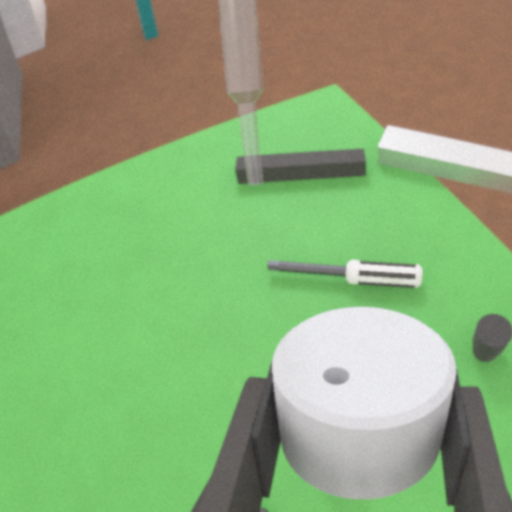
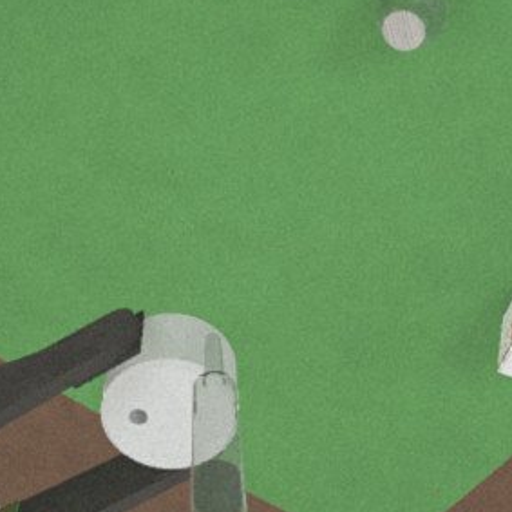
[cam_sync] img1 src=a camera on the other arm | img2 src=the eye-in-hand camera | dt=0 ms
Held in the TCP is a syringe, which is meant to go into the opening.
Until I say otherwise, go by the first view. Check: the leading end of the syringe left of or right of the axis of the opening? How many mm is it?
left, 16 mm

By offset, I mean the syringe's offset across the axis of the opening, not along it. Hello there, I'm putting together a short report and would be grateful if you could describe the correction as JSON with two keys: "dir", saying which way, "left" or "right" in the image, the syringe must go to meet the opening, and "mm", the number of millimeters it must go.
{"dir": "right", "mm": 16}

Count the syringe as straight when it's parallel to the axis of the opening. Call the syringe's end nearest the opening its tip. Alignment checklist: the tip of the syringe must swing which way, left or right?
left

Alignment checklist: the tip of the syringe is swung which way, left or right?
right

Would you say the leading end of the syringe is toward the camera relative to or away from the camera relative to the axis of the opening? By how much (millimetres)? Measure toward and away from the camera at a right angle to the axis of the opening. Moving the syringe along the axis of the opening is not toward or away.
away, 44 mm

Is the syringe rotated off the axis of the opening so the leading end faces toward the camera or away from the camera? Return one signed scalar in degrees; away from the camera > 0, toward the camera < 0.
-5
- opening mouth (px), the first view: (336, 375)
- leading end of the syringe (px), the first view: (255, 183)
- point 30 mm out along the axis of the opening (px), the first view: (336, 246)
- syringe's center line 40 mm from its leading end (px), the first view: (239, 24)
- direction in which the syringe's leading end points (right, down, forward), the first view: [0.06, 0.94, 0.33]
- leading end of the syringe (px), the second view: (212, 340)
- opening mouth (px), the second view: (138, 417)
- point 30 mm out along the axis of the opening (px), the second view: (131, 487)
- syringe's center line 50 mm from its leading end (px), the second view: (216, 460)
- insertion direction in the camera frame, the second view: [-0.05, -0.43, 0.90]
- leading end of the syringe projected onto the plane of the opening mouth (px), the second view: (211, 287)
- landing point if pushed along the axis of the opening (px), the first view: (261, 270)
